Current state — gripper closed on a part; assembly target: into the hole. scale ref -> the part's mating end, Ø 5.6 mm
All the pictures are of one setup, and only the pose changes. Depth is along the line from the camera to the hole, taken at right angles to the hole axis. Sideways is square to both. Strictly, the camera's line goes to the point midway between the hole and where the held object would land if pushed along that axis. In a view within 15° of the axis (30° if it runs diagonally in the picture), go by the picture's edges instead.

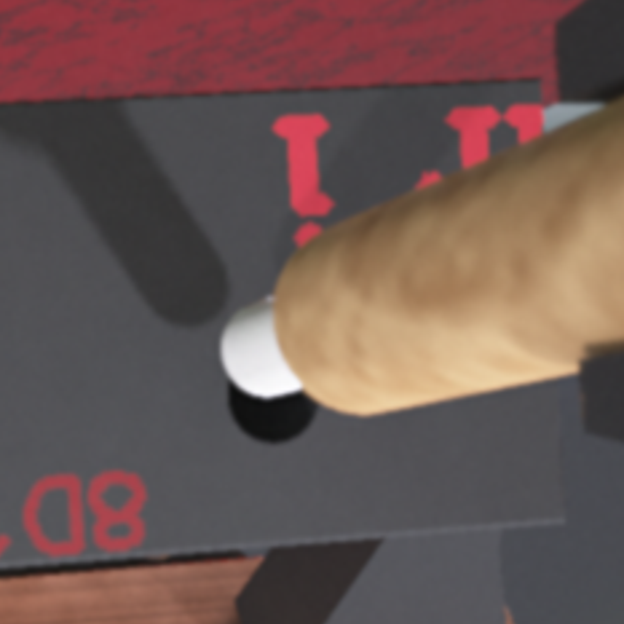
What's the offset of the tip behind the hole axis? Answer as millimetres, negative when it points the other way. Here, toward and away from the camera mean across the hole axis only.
-1.8

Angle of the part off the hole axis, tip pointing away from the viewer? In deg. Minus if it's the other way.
-2

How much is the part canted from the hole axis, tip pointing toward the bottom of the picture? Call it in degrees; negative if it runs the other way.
1
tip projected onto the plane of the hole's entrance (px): [236, 356]

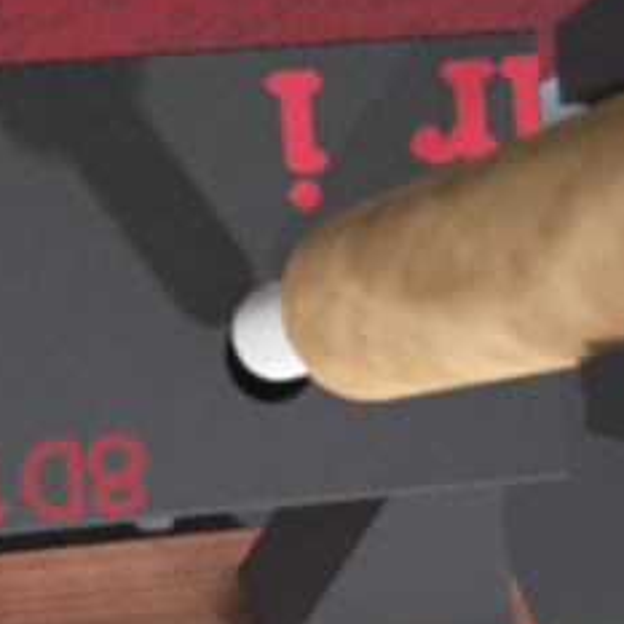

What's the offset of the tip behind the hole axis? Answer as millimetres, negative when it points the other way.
-0.8

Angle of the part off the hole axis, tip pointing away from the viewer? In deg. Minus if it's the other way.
0

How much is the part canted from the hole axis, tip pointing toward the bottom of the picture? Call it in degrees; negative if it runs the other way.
0
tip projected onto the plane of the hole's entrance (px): [254, 338]

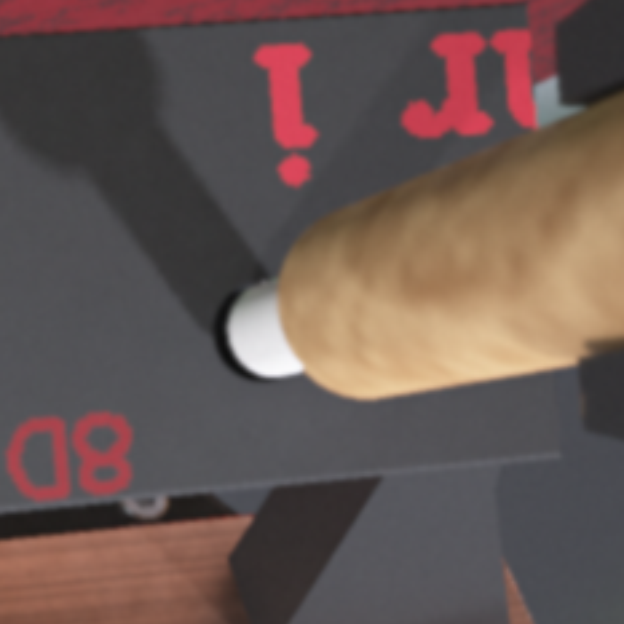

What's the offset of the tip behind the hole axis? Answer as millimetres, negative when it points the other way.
-0.2

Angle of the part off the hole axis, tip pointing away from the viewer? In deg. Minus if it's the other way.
0

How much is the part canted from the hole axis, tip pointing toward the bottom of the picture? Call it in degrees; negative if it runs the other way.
0
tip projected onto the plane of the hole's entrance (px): [257, 333]

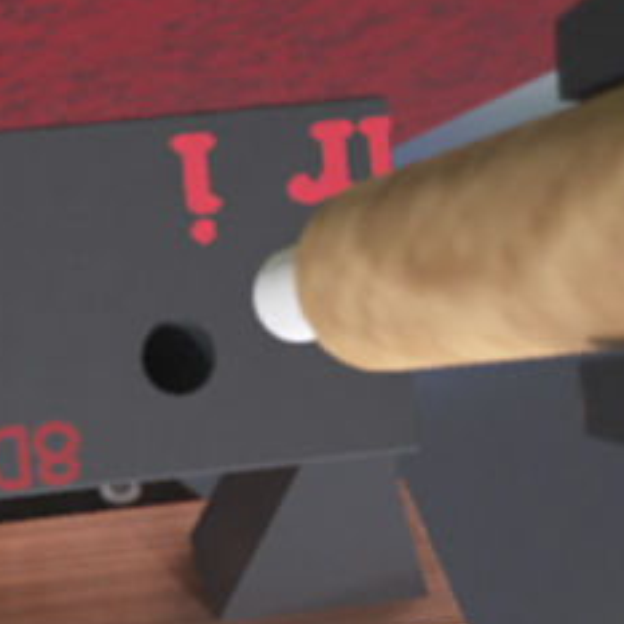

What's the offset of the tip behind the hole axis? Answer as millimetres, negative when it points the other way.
-3.7

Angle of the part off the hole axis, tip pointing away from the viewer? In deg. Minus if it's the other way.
2

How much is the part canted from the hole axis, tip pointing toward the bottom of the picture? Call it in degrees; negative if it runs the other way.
-3
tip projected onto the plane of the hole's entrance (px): [129, 352]

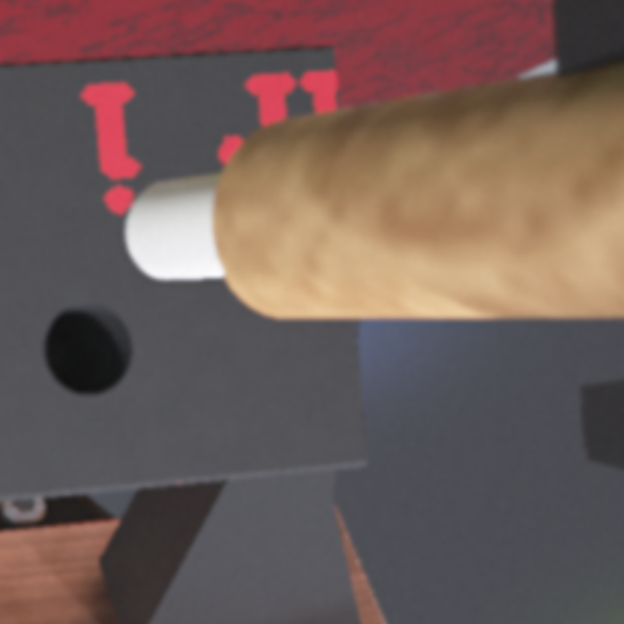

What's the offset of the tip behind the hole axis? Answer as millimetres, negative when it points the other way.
2.3

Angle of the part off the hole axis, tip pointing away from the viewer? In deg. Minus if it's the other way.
-8

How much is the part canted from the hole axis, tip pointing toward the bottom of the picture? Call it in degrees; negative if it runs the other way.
-12
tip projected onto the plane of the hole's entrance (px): [91, 265]

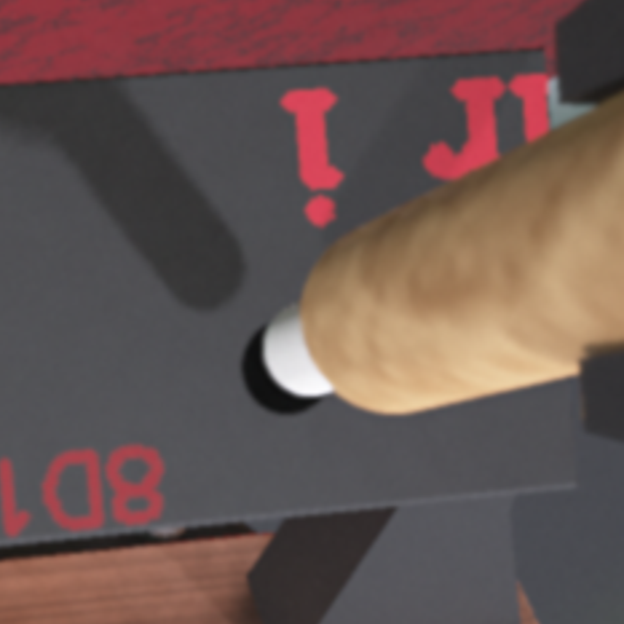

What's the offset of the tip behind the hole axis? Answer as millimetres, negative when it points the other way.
-0.9

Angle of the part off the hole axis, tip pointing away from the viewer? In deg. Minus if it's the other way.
3

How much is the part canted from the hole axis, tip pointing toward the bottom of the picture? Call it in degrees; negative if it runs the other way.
2
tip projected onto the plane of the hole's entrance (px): [271, 357]

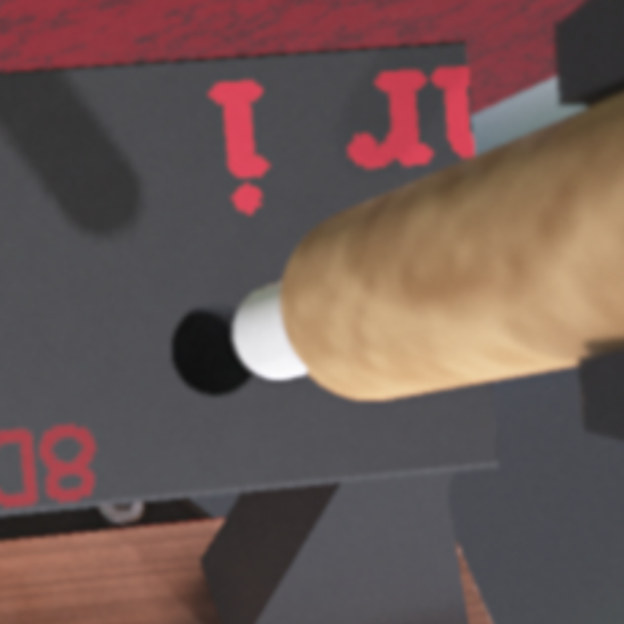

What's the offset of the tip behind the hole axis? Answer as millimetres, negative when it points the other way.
0.0

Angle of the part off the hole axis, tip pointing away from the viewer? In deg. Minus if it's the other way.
0

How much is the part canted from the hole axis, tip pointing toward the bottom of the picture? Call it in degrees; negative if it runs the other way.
0
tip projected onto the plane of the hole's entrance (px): [215, 349]

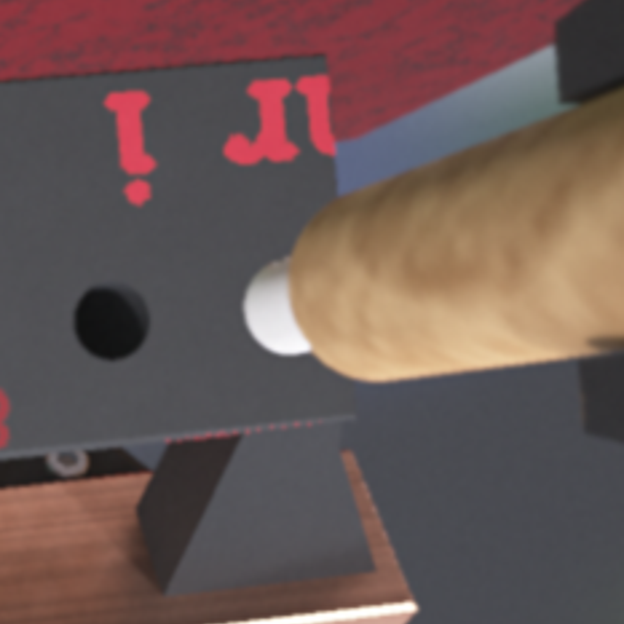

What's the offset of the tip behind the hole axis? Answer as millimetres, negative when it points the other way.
0.4

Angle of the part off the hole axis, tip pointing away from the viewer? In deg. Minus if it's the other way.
1

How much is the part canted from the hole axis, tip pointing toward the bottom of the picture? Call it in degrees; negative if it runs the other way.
-1
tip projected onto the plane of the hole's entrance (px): [127, 354]
